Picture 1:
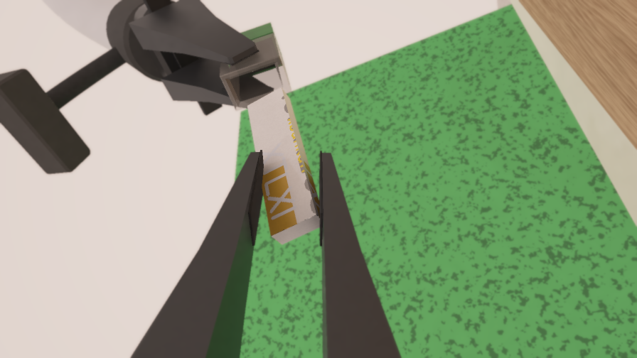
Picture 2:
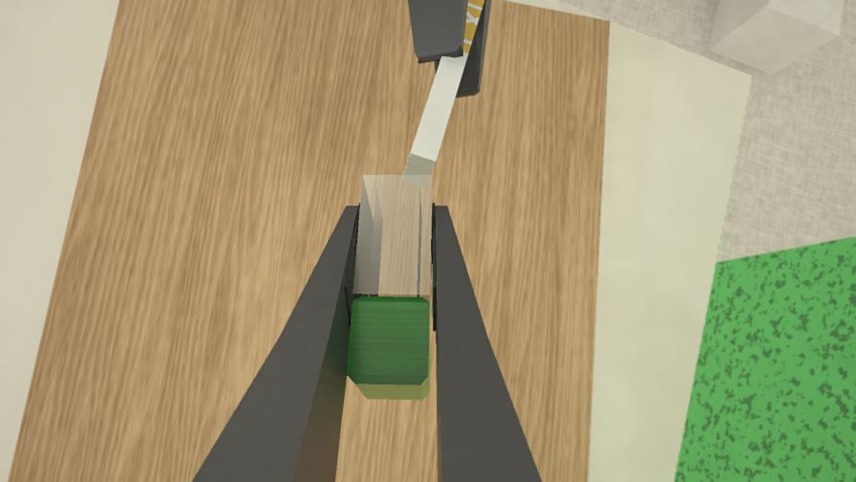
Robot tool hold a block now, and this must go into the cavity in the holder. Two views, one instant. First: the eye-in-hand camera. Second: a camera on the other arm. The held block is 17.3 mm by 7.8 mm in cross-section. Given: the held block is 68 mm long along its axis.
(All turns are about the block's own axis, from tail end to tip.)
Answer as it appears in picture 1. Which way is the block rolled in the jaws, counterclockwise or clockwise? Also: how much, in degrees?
Counterclockwise, 26 degrees

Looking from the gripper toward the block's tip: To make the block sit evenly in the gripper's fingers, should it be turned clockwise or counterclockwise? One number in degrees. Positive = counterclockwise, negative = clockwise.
-26

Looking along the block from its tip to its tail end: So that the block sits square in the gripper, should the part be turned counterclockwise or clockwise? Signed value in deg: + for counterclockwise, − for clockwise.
26
